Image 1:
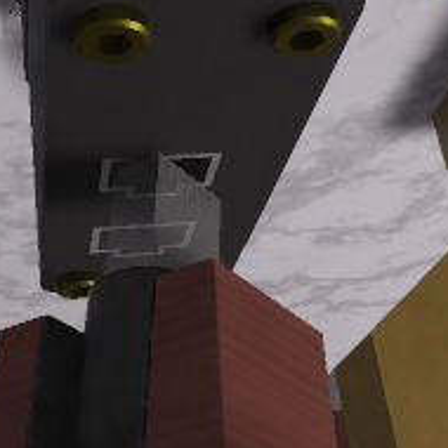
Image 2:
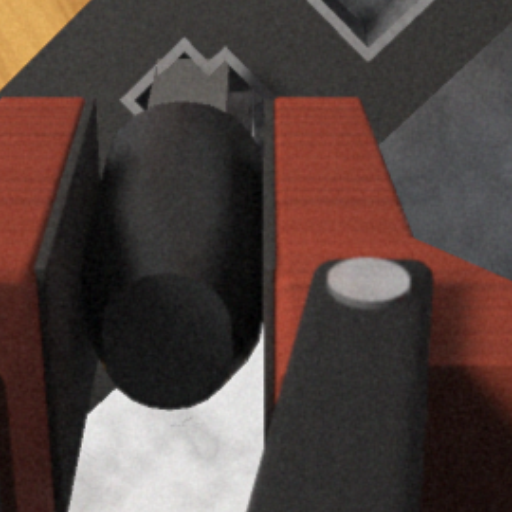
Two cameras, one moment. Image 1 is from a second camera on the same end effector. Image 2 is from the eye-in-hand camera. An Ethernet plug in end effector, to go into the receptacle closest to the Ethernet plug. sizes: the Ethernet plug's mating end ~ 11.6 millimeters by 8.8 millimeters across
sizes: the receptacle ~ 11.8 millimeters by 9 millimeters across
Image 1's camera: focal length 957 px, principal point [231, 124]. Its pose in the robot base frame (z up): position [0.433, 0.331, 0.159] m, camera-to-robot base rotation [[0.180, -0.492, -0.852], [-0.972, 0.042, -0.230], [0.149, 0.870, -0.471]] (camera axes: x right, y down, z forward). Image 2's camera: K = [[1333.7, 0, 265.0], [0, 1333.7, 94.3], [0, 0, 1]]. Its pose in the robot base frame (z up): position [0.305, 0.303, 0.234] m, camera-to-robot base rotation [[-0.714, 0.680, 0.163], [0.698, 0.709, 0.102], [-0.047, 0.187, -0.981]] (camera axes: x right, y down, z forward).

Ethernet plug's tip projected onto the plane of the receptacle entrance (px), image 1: [167, 172]
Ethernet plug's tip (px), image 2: [194, 115]
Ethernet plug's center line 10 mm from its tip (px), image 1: [163, 258]
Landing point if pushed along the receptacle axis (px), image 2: [196, 112]
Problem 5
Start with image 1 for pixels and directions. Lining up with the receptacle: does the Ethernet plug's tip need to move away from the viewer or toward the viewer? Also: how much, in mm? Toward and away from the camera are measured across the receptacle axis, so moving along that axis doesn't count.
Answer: Toward, 0.2 mm
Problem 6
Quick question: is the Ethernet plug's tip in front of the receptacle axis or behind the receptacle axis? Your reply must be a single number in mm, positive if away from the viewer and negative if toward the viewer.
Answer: 0.2
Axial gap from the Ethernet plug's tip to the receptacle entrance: 1.5 mm
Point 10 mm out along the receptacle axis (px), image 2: [192, 143]
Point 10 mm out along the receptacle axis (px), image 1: [169, 251]
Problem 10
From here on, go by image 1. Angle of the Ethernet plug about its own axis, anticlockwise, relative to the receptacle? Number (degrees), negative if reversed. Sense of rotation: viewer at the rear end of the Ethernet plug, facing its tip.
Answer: -45
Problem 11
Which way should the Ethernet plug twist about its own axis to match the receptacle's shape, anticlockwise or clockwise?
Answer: Anticlockwise
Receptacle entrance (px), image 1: [159, 172]
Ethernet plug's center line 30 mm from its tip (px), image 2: [174, 283]
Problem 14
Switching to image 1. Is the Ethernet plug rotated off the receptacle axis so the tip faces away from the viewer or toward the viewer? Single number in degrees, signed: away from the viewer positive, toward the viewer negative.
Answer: 9
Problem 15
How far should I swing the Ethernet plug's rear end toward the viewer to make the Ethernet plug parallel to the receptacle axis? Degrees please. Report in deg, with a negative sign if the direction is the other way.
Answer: -9
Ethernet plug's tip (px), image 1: [168, 183]
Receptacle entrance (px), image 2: [202, 119]
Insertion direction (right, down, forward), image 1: [-0.15, -0.87, 0.47]
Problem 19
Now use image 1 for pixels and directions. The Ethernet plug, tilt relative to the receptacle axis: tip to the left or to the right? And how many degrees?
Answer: Right, 9°
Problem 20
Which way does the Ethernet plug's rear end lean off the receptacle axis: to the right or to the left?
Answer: Left
